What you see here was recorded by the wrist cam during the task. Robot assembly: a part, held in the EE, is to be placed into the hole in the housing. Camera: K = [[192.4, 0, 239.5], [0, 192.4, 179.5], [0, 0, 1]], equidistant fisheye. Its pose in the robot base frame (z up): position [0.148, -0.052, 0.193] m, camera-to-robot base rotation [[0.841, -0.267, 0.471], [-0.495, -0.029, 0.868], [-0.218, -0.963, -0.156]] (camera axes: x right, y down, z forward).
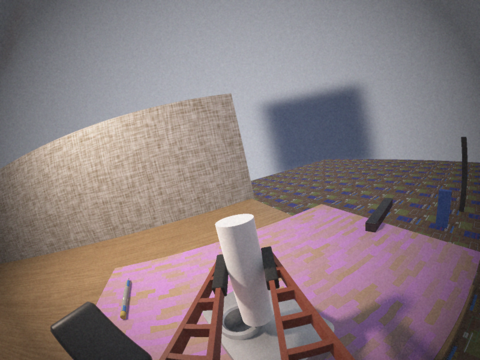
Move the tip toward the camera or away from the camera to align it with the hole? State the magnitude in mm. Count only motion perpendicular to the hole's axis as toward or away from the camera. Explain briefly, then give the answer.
Tip at (257, 315), hole at (239, 318)
Gap along the axis ≈ 9.3 mm
Pushed straight in, it lands at (259, 321)
Its miss has a component of 9.2 px toward the camera
Scale that way ≈ 0.78 px/mm
Offset = 9.2 / 0.78 = 11.8 mm
So: Away, 11.8 mm

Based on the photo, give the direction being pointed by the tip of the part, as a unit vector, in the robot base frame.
[-0.05, -0.07, -1.00]

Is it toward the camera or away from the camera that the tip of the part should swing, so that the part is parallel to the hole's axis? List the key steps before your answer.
Tip at (257, 315)
50 mm back along its center line: (246, 270)
If it were straight, that would be at (245, 273)
The difference has a component of 3.4 px away from the camera
At about 0.78 px/mm, that's 3.4 / 0.78 = 4.4 mm
Its tail end leans asin(4.4 / 50) = 5° that way, so its tip points toward the camera
So: Away

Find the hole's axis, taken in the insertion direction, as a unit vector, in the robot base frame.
[0.00, 0.00, -1.00]

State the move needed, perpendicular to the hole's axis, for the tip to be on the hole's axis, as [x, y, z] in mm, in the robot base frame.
[-11.3, 16.4, 0.0]

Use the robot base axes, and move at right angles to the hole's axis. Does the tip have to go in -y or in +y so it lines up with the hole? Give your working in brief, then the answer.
Move right ≈ -16.0 mm, along [0.94, -0.33, 0.00]
Move away from the camera ≈ 11.7 mm, along [0.33, 0.94, 0.00]
y: -16.0 × -0.33 + 11.7 × 0.94 = 16.3 mm
So: +y
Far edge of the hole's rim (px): (236, 307)
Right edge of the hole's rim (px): (255, 313)
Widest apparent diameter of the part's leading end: 31 px
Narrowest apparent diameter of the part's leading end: 20 px
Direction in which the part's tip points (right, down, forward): [0.21, 0.98, 0.07]
